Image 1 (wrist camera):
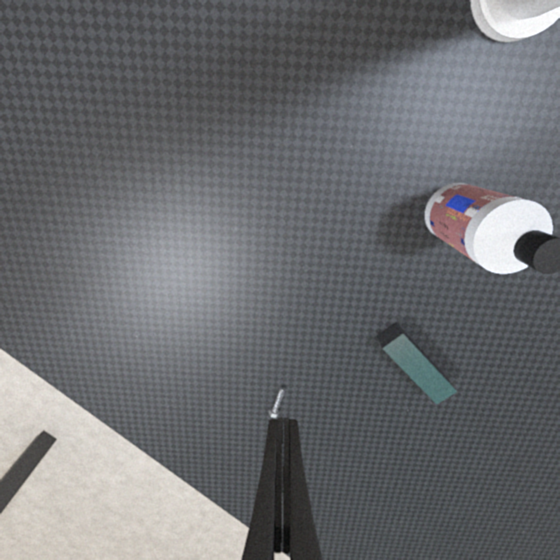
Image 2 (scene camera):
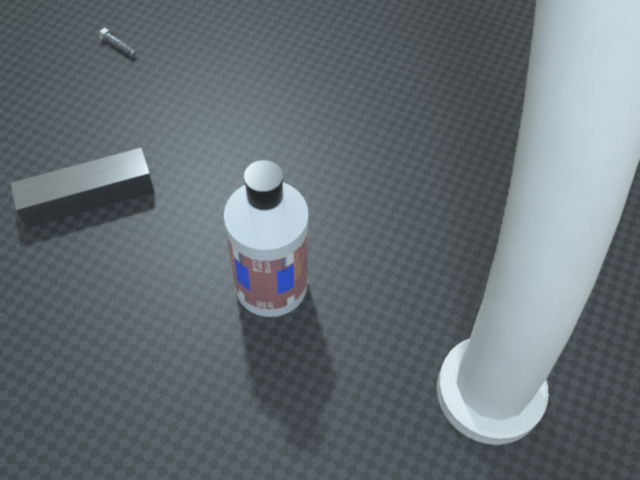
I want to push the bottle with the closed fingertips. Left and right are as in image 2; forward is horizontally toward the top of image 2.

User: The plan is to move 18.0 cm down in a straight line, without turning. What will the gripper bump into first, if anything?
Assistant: Nothing
